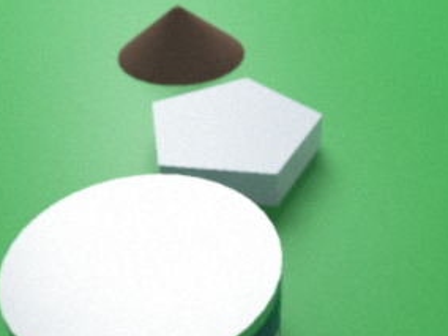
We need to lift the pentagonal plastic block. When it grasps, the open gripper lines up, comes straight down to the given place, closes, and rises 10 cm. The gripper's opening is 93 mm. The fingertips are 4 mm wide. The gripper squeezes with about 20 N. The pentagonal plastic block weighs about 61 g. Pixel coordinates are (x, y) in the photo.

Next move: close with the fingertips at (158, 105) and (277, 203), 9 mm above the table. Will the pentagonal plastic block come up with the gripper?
Yes
